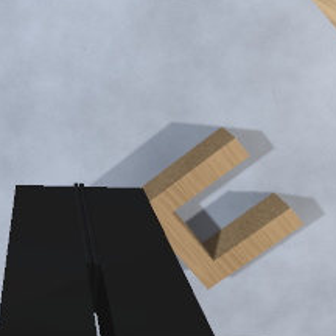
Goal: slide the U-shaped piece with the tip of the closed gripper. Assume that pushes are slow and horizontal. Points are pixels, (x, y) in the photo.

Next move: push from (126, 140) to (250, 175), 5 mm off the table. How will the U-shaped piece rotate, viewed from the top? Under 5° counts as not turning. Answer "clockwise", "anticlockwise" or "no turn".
clockwise
